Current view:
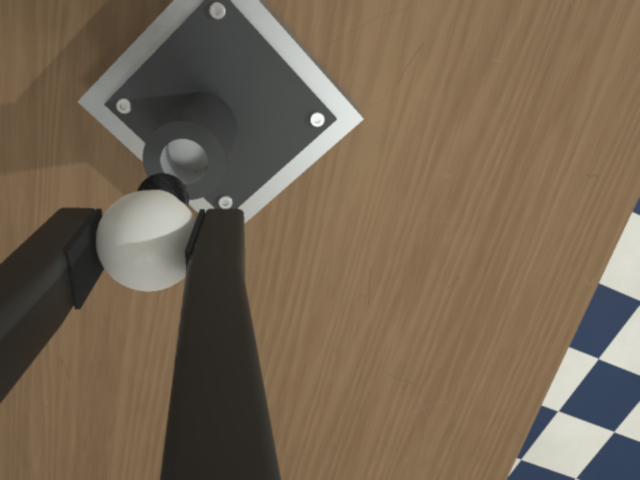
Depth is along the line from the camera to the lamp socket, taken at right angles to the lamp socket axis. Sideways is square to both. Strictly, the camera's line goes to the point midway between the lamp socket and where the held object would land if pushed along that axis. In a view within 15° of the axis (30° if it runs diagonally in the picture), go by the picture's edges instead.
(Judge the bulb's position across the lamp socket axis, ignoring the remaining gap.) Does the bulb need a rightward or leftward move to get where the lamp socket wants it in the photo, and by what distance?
Rightward, 0.7 mm
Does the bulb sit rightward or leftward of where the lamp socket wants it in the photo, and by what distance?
Leftward, 0.7 mm
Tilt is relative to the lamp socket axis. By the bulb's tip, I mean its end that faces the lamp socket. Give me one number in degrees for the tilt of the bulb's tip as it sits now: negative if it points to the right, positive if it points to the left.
+4°
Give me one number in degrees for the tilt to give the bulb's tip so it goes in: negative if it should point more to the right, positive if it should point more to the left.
-4°
